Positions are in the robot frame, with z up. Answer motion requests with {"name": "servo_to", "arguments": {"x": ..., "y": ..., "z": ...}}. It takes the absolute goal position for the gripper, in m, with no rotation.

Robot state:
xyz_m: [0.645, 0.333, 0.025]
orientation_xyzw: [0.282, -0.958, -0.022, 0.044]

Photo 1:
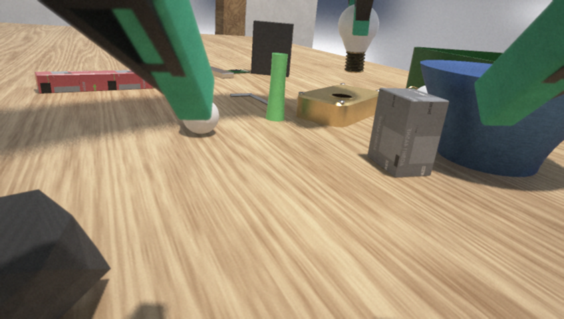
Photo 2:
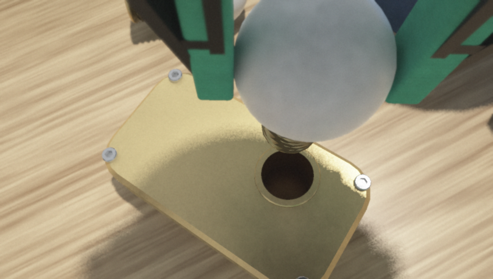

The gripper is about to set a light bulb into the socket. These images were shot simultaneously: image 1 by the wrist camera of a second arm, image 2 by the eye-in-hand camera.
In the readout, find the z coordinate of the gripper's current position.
0.025
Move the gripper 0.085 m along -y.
{"name": "servo_to", "arguments": {"x": 0.645, "y": 0.248, "z": 0.025}}
